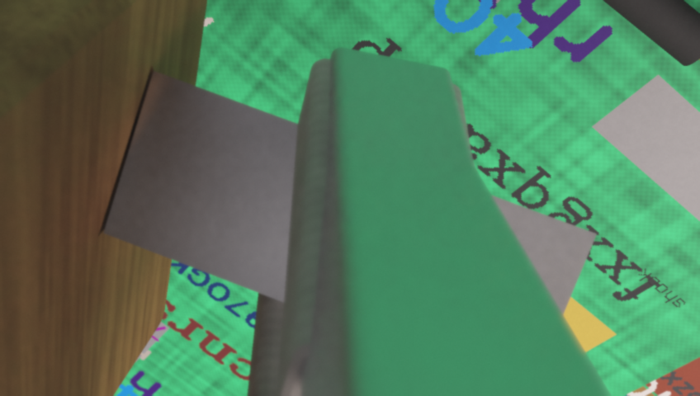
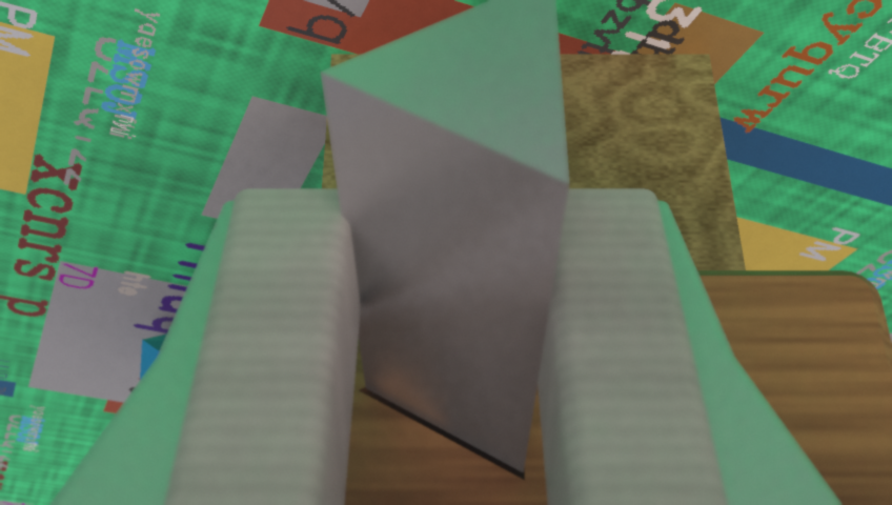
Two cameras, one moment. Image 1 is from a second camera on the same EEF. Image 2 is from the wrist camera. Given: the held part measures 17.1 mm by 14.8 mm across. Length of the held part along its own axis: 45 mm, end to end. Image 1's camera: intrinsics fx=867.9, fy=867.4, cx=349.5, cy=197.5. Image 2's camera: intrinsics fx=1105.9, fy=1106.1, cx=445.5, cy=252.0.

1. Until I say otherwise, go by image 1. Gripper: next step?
It's lined up and straight, so push it straight in.
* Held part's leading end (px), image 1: (146, 149)
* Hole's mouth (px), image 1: (143, 148)
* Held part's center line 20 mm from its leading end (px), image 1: (325, 216)
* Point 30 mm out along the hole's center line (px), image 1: (415, 251)
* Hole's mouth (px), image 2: (466, 390)
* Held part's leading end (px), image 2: (468, 388)
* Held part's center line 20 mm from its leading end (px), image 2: (472, 280)
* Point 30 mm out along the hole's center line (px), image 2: (473, 214)
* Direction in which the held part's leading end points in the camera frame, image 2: [0.00, 0.54, 0.84]
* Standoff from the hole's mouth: 0.2 mm
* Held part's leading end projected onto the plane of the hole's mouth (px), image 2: (468, 388)
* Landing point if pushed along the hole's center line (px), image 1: (144, 148)
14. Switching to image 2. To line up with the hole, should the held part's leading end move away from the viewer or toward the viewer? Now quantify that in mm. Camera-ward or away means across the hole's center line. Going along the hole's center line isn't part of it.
0.2 mm toward
